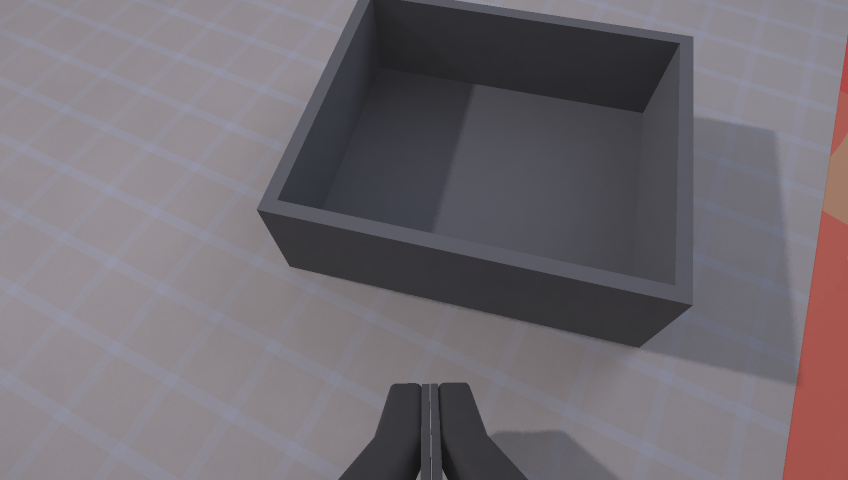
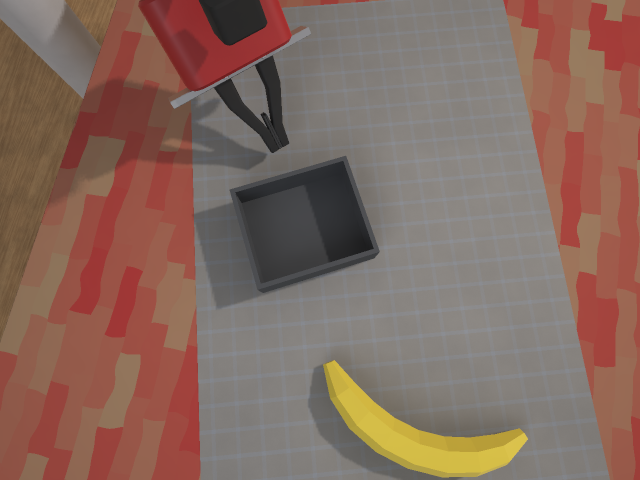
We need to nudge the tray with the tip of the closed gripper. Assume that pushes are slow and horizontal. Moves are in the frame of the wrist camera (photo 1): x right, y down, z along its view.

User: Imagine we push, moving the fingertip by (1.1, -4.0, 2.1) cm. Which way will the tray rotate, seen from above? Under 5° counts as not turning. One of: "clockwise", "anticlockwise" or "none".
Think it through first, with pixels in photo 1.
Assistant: The push goes from (430, 401) to (468, 233).
In photo 1, it goes mostly up.
The center of mass is at (488, 162). Projected to the push's height, it's at (491, 146).
The push's line passes through the center of mass.
Pushing up, through the center of mass, slides it with almost no turn.
Answer: none
